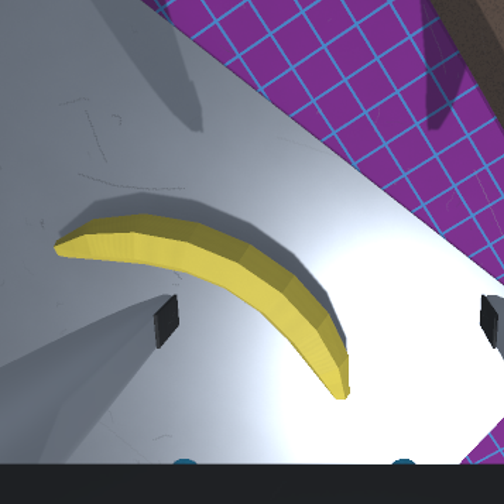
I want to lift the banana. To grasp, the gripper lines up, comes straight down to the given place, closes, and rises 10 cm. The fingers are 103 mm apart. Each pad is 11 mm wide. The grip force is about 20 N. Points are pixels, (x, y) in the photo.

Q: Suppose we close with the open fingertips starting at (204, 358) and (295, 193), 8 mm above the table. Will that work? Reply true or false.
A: true
